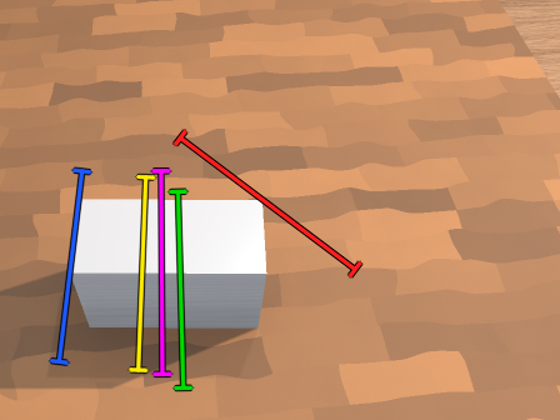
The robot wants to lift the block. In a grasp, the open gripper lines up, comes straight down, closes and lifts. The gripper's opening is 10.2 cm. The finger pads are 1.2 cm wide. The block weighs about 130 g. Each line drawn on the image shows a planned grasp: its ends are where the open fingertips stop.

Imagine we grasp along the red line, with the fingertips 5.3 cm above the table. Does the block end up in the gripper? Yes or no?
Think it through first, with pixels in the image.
Open fingertips: (180, 137) and (355, 269)
Way in: clear.
Between the pads: nothing. They close 0.4 cm short of it.
Answer: No
